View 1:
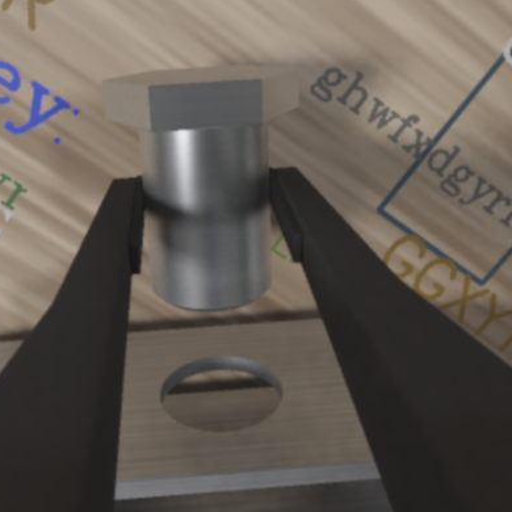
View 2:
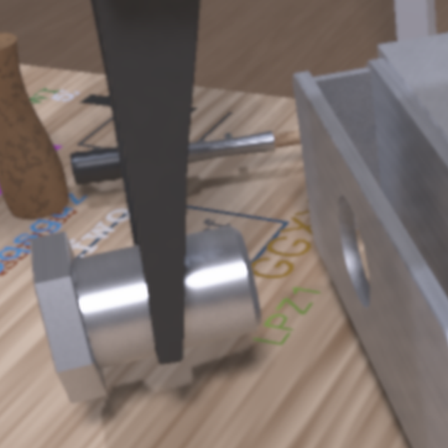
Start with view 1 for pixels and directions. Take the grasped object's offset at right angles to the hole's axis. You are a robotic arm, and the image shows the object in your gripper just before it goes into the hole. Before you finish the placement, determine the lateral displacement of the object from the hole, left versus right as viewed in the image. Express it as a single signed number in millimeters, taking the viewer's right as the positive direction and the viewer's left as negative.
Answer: -1.0 mm
